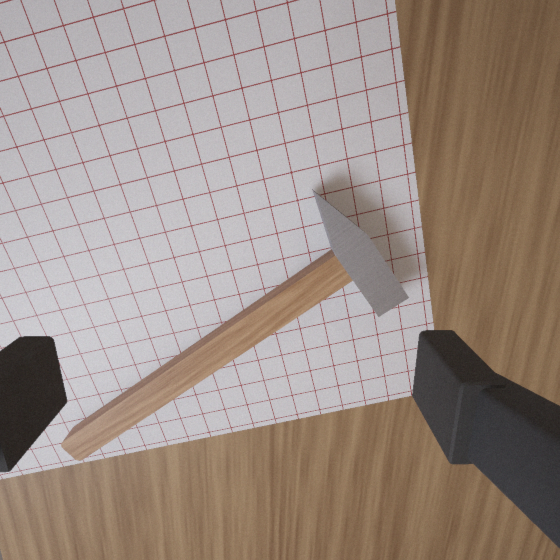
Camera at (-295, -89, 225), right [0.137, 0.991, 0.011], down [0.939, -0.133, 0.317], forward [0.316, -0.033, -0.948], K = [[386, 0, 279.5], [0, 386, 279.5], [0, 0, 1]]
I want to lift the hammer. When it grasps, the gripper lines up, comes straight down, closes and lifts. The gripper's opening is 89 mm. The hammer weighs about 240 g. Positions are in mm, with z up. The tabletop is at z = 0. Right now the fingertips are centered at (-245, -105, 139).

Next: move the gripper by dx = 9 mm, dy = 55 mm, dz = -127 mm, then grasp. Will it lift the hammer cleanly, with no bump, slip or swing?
Yes
